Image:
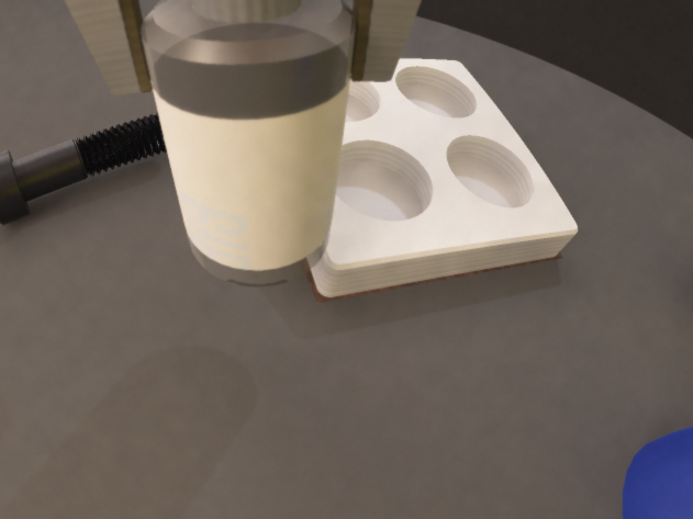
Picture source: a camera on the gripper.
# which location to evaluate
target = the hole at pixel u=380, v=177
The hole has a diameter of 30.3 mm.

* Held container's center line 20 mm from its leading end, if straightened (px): (263, 167)

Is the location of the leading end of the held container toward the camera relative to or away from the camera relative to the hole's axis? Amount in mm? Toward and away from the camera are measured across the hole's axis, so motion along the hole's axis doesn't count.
36.5 mm toward

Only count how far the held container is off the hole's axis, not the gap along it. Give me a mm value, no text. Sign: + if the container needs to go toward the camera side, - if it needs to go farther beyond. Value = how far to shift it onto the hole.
-36.5

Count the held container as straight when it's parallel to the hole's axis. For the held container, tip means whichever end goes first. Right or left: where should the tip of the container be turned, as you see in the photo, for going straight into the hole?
left
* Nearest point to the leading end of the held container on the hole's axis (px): (390, 149)
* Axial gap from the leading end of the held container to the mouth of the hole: 10.6 mm

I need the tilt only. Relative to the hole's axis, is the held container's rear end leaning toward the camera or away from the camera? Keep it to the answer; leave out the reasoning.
Away

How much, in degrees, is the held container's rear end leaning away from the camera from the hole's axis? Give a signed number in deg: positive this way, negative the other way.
2
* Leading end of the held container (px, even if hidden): (259, 234)
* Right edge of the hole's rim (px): (433, 192)
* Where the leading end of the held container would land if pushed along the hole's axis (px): (257, 261)
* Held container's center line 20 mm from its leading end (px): (255, 163)
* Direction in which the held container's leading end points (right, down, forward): [0.04, 0.46, 0.89]
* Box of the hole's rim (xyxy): [326, 140, 433, 221]
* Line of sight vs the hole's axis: 46°
